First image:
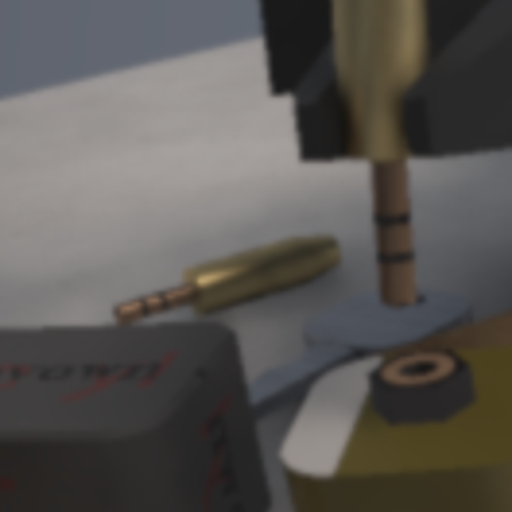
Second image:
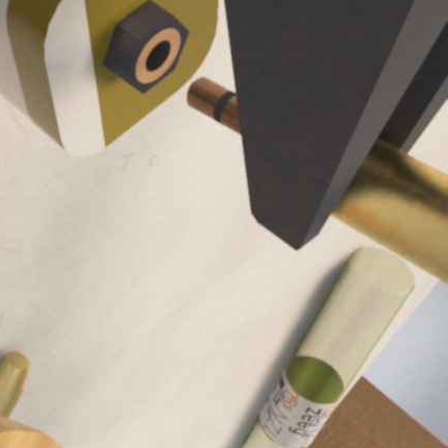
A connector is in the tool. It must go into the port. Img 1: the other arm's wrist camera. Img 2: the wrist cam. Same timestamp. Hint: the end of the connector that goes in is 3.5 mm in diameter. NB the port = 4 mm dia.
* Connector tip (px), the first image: (398, 304)
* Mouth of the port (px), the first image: (418, 369)
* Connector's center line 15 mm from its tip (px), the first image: (387, 142)
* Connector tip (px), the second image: (193, 89)
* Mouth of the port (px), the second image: (157, 56)
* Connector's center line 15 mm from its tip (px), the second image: (309, 153)
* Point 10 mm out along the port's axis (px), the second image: (224, 104)
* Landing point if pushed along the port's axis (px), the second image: (151, 59)
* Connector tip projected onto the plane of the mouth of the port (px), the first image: (409, 369)

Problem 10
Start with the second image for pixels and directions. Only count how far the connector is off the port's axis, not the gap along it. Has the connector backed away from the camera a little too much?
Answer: No

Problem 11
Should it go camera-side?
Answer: No.

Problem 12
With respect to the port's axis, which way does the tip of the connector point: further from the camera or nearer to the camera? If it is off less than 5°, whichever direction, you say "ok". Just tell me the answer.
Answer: ok

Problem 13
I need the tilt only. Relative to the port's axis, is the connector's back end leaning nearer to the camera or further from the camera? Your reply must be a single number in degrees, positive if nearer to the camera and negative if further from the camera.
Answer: 4

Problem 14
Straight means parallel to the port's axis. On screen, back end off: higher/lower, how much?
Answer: Higher, 6°

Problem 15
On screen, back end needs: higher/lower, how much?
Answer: Lower, 6°

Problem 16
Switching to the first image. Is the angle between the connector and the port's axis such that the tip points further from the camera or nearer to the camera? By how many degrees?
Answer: 6° nearer

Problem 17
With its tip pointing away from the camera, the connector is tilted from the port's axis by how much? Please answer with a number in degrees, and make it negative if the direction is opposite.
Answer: -6
